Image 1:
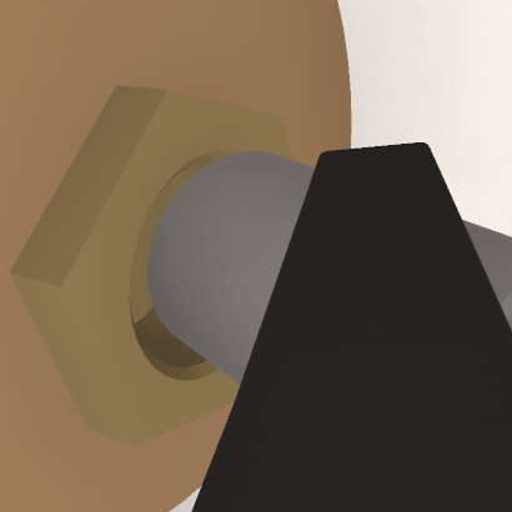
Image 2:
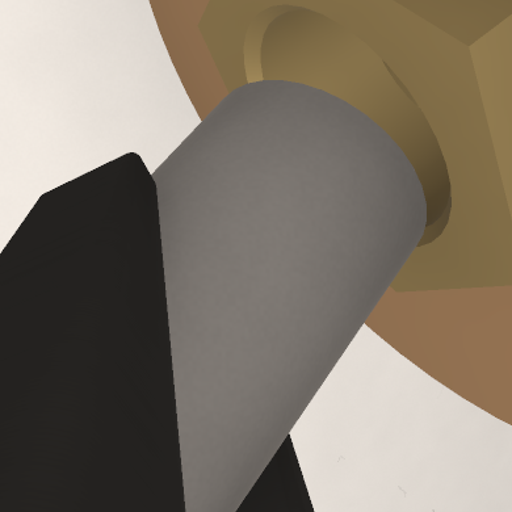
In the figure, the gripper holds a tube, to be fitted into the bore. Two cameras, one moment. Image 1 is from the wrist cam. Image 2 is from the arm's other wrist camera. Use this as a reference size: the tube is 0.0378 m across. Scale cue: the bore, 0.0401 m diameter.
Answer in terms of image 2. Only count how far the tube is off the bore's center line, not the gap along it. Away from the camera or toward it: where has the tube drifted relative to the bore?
Away from it
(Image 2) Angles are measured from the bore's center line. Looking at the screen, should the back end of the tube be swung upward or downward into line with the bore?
upward
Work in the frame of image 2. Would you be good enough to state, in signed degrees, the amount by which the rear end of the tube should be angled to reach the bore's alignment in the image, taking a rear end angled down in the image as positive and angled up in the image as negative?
-11°
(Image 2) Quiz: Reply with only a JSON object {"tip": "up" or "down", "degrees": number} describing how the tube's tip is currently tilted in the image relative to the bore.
{"tip": "up", "degrees": 11}
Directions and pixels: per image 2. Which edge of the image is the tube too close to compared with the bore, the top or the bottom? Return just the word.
bottom
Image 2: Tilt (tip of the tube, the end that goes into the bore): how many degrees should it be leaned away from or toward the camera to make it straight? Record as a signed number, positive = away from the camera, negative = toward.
-15°
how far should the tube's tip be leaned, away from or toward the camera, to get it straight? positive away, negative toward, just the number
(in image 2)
-15°
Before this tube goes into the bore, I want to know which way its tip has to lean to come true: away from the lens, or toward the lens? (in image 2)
Toward the lens
